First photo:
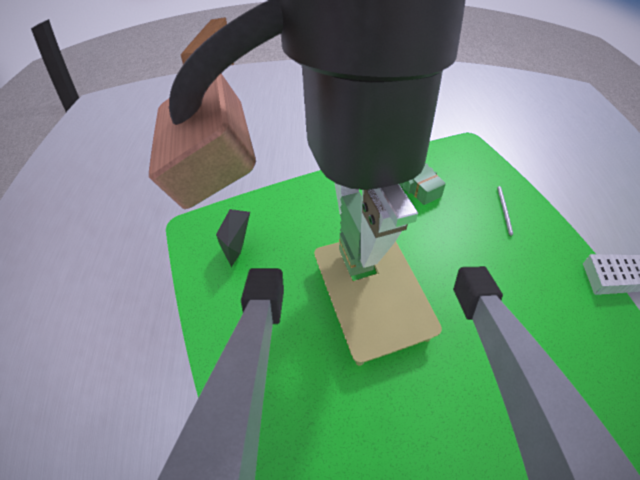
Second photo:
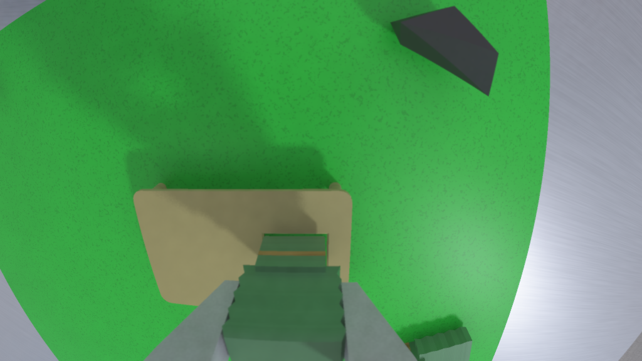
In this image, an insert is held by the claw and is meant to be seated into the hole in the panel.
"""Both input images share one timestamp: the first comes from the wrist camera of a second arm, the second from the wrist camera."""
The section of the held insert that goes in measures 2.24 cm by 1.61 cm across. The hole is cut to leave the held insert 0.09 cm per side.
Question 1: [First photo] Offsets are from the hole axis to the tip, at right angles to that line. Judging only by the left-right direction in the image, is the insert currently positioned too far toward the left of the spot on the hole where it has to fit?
Yes
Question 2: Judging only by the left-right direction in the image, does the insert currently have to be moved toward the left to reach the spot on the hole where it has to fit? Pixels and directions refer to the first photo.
No
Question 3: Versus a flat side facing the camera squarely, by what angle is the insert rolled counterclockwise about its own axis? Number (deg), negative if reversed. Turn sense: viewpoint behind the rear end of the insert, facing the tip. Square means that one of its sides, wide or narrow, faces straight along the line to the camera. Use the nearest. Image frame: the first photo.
24
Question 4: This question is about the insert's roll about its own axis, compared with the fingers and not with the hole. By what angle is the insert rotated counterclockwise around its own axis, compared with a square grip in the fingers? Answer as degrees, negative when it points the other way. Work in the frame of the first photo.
0
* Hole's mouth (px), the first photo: x=359, y=262
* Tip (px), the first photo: x=355, y=260
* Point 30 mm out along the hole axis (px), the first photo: x=361, y=234
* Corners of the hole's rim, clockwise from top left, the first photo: x=341, y=252, x=365, y=246, x=378, y=273, x=353, y=280
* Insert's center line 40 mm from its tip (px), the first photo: x=359, y=220
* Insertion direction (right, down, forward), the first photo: [0.03, 0.63, 0.78]
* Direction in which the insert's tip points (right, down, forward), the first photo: [0.03, 0.63, 0.78]
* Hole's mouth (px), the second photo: x=295, y=254
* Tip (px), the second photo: x=295, y=253
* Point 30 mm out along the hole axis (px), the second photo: x=289, y=306
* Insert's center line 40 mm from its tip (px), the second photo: x=285, y=332
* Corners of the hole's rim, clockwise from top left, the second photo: x=263, y=234, x=326, y=234, x=326, y=272, x=267, y=271
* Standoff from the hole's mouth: 3.5 mm
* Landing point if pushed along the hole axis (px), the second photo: x=295, y=248
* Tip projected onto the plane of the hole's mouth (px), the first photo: x=355, y=263
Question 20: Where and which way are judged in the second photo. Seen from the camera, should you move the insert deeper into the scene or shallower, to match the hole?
Deeper
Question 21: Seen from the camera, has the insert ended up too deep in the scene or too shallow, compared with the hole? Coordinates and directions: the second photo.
Too shallow
